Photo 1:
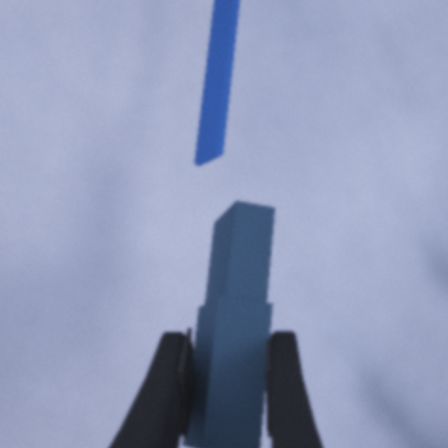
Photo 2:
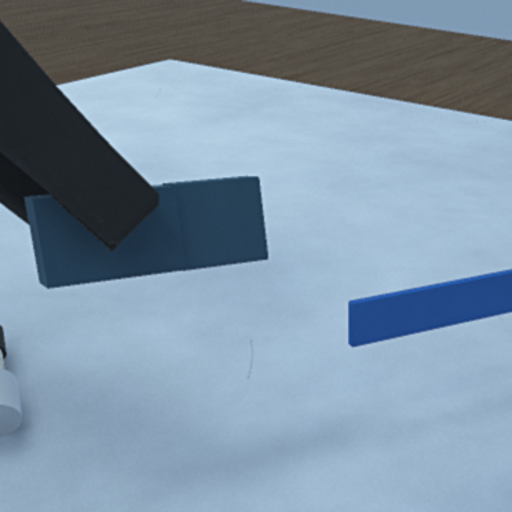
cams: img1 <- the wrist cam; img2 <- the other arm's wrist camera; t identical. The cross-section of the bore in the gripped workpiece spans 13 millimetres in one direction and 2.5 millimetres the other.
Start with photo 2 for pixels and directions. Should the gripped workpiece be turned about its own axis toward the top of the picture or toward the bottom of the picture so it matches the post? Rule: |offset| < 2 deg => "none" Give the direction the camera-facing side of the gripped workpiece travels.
down
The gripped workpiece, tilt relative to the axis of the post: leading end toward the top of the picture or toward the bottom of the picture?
down
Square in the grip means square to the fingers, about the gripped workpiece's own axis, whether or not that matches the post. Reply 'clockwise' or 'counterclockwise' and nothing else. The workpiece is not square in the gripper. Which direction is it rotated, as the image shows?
clockwise
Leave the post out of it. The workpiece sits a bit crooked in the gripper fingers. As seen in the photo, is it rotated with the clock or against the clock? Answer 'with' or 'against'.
with
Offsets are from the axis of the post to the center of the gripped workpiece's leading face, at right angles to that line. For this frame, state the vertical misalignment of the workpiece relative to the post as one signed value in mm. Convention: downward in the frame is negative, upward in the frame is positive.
+30.1 mm
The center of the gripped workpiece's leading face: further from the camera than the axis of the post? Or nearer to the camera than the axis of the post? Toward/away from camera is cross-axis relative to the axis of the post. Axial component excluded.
nearer
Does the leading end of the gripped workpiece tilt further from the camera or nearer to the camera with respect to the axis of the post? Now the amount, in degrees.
0 deg
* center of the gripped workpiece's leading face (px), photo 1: [243, 214]
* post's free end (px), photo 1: [208, 161]
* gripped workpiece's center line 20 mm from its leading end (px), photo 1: [234, 303]
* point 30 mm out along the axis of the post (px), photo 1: [195, 270]
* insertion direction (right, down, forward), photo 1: [0.09, -0.96, 0.28]
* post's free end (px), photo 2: [348, 324]
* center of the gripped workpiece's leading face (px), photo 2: [258, 217]
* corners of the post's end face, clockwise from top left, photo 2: [348, 303], [350, 305], [349, 345], [347, 343]
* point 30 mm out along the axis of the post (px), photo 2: [238, 347]
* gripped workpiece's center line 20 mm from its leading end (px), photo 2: [174, 226]
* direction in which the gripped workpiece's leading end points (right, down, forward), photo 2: [0.85, -0.19, 0.49]
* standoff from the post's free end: 2.16 cm
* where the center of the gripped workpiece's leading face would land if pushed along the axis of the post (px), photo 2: [339, 206]
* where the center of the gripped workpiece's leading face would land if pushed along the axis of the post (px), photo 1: [252, 124]
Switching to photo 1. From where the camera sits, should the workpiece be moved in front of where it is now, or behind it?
behind
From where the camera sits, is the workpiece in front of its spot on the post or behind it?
in front
